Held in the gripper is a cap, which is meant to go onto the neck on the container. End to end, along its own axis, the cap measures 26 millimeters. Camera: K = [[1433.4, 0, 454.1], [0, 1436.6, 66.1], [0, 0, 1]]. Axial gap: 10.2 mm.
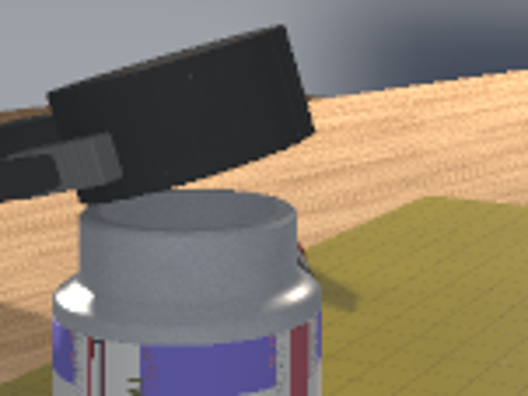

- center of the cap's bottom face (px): (199,165)
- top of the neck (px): (189,208)
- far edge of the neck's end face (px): (190,188)
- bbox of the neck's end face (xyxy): [83, 188, 292, 232]
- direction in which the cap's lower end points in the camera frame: [0.27, 0.96, 0.09]
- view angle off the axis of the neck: 78°
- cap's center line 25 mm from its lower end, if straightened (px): (199,59)
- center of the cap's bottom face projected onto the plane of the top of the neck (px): (199,207)
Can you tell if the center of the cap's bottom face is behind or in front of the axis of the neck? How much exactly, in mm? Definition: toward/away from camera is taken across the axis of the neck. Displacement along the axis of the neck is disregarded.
Hard to tell from this view: somewhere between 7.0 mm in front and 9.0 mm behind. A closer look or another angle would help.
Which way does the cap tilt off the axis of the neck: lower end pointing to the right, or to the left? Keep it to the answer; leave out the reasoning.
right
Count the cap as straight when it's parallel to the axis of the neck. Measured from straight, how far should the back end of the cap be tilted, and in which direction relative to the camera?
4°, toward the camera
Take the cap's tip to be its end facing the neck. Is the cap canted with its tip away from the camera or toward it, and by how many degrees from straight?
Tip toward the camera, 4°
